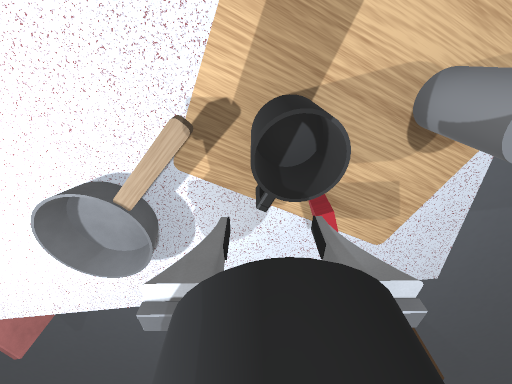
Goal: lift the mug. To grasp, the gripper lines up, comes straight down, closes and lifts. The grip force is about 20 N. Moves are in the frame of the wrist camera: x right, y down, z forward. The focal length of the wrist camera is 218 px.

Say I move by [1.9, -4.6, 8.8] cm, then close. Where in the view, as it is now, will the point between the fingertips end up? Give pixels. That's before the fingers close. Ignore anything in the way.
[283, 165]

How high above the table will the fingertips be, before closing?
4.5 cm

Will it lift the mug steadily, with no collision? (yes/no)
no
